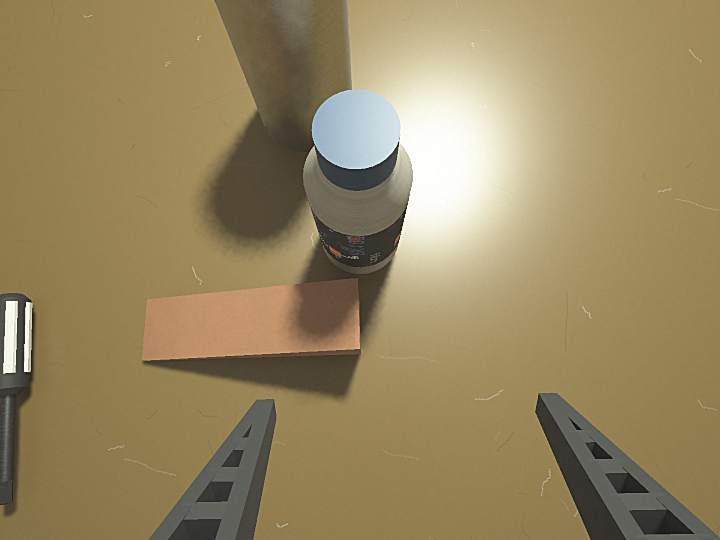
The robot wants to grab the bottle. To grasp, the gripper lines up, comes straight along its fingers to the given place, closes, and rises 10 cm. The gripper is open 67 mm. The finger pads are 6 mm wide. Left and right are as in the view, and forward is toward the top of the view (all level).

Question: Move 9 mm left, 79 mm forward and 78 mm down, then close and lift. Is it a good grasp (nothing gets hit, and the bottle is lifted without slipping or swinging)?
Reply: Yes.
